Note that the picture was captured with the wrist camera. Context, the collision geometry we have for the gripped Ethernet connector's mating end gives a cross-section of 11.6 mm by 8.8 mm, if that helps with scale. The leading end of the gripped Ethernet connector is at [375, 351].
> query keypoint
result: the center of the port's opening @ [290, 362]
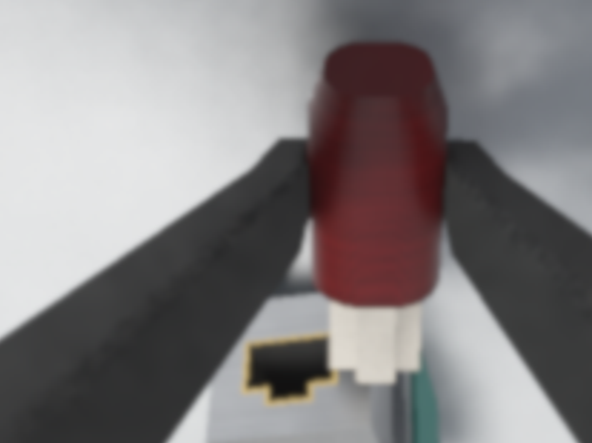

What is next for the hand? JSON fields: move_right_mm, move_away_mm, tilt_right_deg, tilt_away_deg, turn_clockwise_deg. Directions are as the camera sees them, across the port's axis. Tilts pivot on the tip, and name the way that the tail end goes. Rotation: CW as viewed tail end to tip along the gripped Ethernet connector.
{"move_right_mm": -11.1, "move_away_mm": 5.0, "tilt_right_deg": -14, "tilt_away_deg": -5, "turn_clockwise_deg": 0}

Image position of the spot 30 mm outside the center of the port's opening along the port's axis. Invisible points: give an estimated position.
[231, 228]

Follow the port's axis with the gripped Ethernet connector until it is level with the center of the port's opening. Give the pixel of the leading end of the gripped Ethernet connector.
[377, 358]

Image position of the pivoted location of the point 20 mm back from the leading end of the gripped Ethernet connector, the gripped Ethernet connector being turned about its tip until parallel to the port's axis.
[343, 263]
